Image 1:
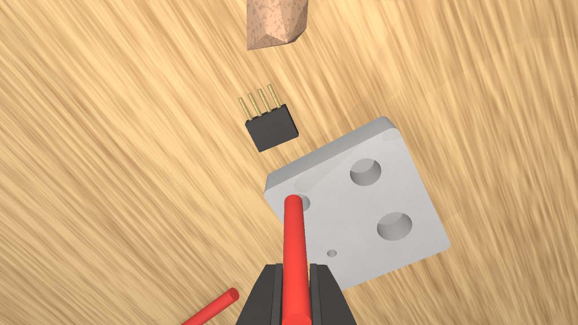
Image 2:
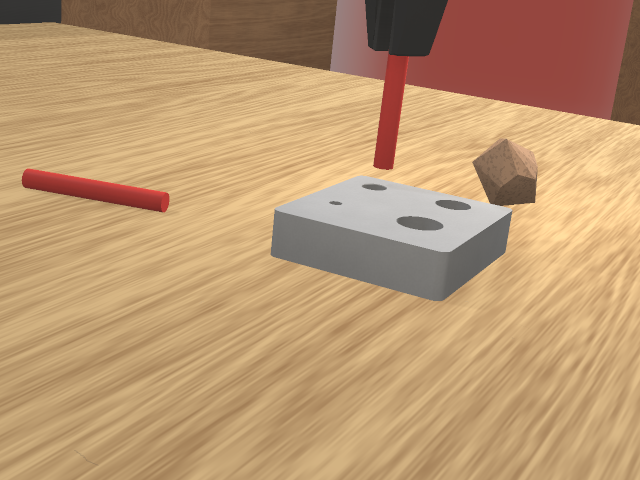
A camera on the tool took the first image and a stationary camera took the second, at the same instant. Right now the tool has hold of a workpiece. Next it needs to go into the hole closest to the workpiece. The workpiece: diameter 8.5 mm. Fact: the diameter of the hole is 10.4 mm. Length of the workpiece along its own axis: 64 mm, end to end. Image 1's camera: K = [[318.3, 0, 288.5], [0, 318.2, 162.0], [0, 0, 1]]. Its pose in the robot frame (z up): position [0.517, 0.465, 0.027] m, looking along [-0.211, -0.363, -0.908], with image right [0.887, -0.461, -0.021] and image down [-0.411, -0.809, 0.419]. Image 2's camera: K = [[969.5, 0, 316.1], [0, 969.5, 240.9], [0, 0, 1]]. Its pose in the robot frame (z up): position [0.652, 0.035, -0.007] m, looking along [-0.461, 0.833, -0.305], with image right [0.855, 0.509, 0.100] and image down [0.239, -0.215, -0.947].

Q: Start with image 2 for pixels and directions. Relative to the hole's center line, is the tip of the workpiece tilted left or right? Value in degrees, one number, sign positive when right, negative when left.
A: -1
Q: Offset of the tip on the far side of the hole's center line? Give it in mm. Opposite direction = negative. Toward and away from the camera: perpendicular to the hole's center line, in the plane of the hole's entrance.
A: 5.8
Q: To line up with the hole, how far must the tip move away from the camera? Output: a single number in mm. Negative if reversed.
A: -5.8
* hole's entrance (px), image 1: [299, 203]
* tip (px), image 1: [293, 202]
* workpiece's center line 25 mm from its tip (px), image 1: [294, 236]
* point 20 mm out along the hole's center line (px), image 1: [299, 228]
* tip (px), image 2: [383, 166]
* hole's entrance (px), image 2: [374, 186]
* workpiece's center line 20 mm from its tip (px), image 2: [389, 120]
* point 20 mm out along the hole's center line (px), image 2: [379, 140]
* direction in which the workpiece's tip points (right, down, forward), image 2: [-0.11, 0.94, 0.33]
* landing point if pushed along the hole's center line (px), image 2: [380, 184]
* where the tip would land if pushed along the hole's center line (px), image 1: [293, 193]
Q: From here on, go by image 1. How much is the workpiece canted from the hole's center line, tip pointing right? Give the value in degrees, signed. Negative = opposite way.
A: -1
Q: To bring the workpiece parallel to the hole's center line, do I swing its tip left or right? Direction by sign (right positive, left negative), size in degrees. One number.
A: 1
